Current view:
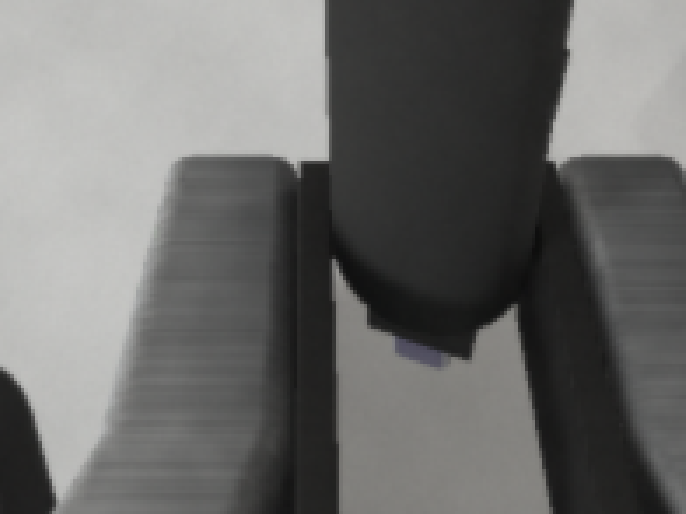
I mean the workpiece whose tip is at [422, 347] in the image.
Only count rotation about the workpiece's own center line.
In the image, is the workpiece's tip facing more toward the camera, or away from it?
away
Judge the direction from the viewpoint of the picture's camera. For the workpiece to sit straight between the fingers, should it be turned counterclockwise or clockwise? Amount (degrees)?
counterclockwise, 18.9°
